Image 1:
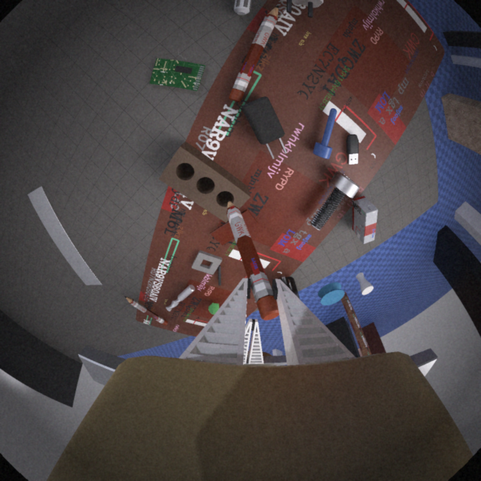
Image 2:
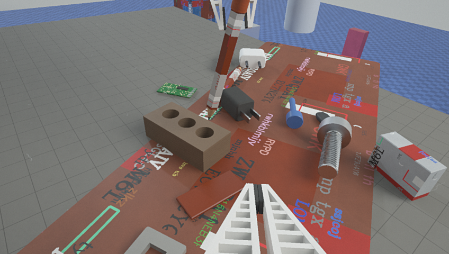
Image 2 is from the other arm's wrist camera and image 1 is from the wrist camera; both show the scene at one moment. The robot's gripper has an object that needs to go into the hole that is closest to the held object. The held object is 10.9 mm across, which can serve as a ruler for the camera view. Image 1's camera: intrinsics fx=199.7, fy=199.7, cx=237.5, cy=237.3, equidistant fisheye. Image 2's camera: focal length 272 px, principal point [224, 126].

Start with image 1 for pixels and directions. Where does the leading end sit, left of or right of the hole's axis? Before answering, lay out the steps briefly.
Leading end at [228, 200], hole at [225, 199]
Gap along the axis ≈ 11.2 mm
Pushed straight in, it lands at [228, 194]
Its miss has a component of 3.5 px right
Scale that way ≈ 1.08 px/mm
Offset = 3.5 / 1.08 = 3.2 mm
Answer: Right
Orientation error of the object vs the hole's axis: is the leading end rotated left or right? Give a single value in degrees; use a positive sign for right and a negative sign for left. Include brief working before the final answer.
Leading end at [228, 200]
50 mm back along its center line: [243, 240]
If it were straight, that would be at [229, 235]
The difference has a component of 14.8 px right
At about 1.48 px/mm, that's 14.8 / 1.48 = 10.0 mm
Its rear end leans asin(10.0 / 50) = 12° that way, so its leading end points left
Answer: -12
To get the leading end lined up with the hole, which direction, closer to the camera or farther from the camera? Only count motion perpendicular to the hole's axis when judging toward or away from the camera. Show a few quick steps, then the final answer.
Image 1: leading end at [228, 200], hole at [225, 199]
Image 2: leading end at [208, 119], hole at [204, 132]
Let g be the gap along the axis, d the offset away from image 1's camera, and s the offset to the right in image 1
s ≈ 3.2 mm
In image 1 it looks 1.1 mm out along the axis: 0.45 g + 0.89 d - 0.02 s = 1.1
In image 2 it looks 11.4 mm out along the axis: 0.8 g - 0.6 d - 0.04 s = 11.4
Solving: g = 11.2 mm, d = -4.3 mm
Answer: Farther
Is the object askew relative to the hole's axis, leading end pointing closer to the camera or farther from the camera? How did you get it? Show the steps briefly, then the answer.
Leading end at [228, 200]
50 mm back along its center line: [243, 240]
If it were straight, that would be at [229, 235]
The difference has a component of 6.6 px farther from the camera
At about 1.17 px/mm, that's 6.6 / 1.17 = 5.6 mm
Its rear end leans asin(5.6 / 50) = 6° that way, so its leading end points closer to the camera
Answer: Closer
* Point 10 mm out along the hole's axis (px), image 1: [225, 204]
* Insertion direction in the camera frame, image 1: [-0.05, -0.62, 0.79]
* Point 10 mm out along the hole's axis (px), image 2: [204, 123]
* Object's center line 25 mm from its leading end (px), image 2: [214, 97]
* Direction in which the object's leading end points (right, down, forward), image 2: [-0.24, 0.71, 0.66]
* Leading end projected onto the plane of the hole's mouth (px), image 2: [208, 129]
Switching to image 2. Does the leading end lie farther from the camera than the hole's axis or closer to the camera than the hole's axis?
Farther
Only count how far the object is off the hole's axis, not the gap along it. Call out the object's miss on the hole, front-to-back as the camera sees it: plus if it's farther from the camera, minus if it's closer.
+4.2 mm
